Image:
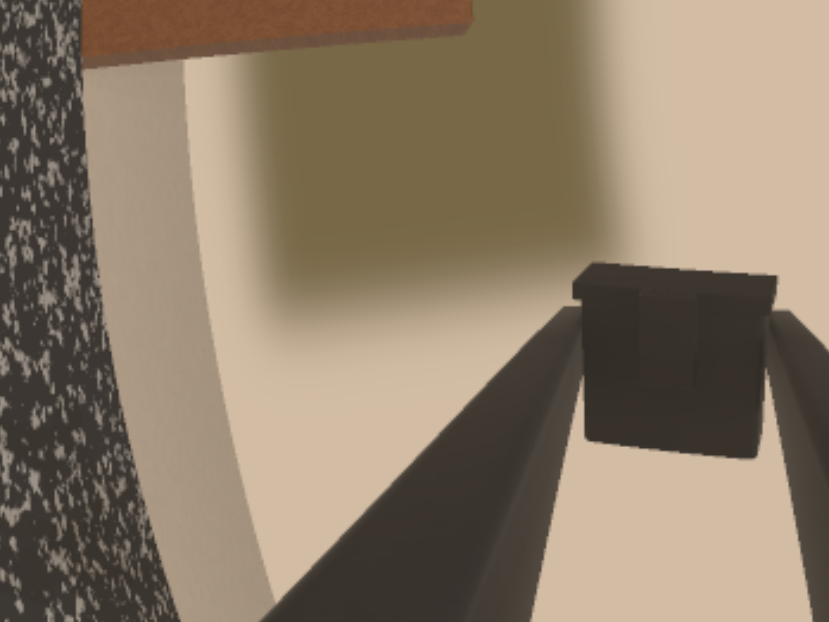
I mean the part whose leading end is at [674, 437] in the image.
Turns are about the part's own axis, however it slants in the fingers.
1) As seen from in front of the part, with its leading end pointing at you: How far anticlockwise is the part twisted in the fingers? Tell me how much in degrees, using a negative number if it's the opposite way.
11
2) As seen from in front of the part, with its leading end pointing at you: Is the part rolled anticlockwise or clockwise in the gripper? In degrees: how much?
anticlockwise, 11°
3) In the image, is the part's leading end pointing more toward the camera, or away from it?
away
